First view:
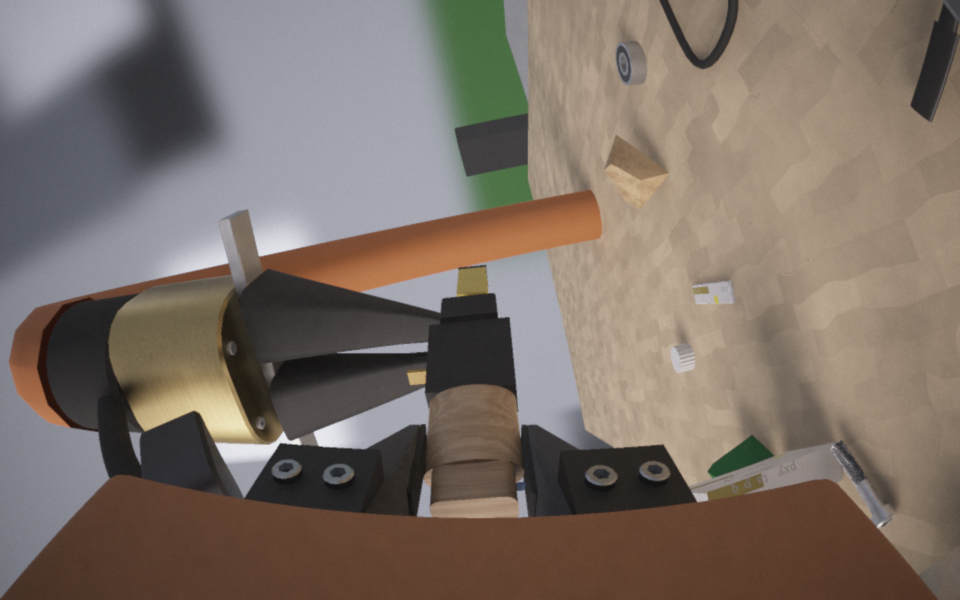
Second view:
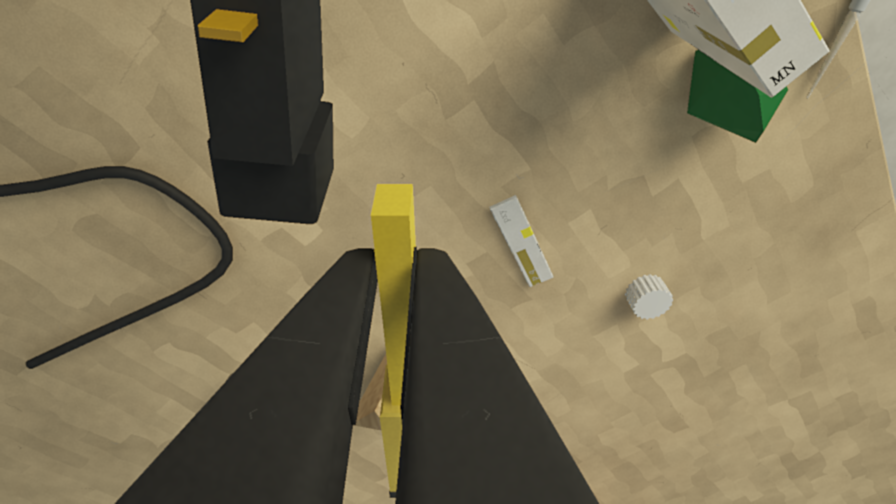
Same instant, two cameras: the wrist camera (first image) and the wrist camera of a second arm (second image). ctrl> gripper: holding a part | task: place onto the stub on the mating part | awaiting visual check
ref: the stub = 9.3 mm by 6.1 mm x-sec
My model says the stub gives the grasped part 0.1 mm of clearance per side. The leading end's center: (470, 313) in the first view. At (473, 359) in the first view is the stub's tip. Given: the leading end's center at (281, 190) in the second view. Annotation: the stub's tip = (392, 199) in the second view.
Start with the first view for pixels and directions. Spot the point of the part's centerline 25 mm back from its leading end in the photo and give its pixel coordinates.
(471, 359)

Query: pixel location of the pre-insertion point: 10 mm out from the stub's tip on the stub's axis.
(473, 374)

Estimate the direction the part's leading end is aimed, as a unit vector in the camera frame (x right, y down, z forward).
[-0.03, -0.51, 0.86]

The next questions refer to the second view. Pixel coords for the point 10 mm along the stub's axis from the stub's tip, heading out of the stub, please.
(388, 143)

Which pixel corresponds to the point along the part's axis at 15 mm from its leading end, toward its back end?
(273, 104)

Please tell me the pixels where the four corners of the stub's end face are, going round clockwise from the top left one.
(376, 184), (412, 184), (409, 215), (370, 215)

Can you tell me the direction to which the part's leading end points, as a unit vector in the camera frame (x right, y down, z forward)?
[-0.12, 0.77, 0.62]

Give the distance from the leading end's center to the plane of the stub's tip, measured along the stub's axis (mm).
1.0

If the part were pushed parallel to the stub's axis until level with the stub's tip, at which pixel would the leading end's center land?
(282, 195)

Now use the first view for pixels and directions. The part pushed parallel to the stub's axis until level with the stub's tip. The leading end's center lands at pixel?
(470, 312)

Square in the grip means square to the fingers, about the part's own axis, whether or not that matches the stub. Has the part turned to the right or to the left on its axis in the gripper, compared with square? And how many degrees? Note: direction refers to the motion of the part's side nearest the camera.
6 degrees left

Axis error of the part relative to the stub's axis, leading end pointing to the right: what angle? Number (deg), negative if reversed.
-1

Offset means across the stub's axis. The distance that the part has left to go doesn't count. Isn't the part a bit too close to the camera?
Yes

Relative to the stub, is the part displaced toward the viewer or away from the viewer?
Toward the viewer

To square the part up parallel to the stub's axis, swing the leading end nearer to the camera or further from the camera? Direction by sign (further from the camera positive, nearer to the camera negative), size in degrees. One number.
7

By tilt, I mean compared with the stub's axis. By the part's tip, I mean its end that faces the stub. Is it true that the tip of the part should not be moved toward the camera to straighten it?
Yes

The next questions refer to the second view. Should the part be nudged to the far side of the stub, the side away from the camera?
No

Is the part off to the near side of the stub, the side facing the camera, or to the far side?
far
